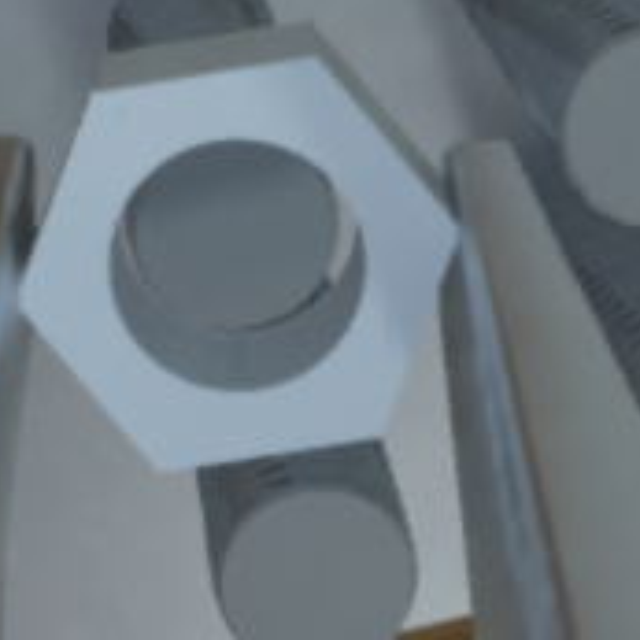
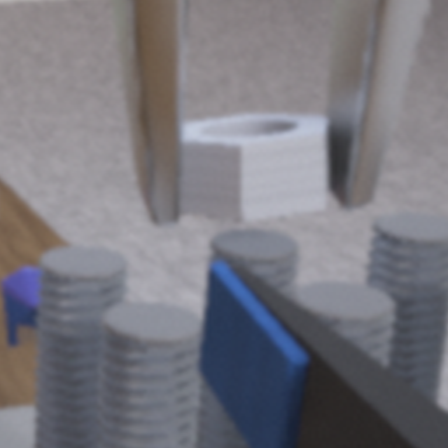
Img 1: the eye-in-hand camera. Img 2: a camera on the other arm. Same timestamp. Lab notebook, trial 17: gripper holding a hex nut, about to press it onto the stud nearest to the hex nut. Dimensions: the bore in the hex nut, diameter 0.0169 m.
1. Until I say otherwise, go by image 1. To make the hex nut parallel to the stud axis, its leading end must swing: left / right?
left
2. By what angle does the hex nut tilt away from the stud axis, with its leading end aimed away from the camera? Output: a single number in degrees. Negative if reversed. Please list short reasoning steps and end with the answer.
If it were straight, the hex nut would be seen about 20° from end-on
It's seen about 14° from end-on
Its rear end leans 20 - 14 = 6° toward the camera, so its leading end points away from the camera
Answer: 6
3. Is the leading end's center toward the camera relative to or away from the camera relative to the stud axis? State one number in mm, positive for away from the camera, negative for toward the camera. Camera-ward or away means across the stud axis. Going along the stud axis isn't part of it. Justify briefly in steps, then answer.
Image 1: leading end at (237, 213), stud at (234, 231)
Image 2: leading end at (250, 202), stud at (255, 241)
Let g be the gap along the axis, d the offset away from image 1's camera, and s the offset to the right in image 1
s ≈ 0.5 mm
In image 1 it looks -1.1 mm out along the axis: 0.35 g + 0.94 d = -1.1
In image 2 it looks 6.9 mm out along the axis: 0.95 g - 0.28 d + 0.16 s = 6.9
Solving: g = 6.2 mm, d = -3.5 mm
Answer: -3.5
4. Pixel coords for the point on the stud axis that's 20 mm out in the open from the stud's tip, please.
(258, 337)
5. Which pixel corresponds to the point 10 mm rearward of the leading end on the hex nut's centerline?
(237, 251)
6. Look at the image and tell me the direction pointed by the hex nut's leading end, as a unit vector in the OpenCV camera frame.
[0.02, -0.08, 1.00]
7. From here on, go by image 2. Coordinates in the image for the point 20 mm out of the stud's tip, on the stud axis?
(264, 133)
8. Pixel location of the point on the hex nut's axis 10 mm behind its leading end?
(249, 148)
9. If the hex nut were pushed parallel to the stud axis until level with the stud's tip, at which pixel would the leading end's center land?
(248, 235)
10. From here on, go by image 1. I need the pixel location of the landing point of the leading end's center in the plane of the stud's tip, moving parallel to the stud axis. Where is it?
(230, 184)
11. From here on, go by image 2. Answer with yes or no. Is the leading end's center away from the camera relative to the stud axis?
yes
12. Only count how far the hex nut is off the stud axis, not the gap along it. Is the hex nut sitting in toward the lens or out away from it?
out
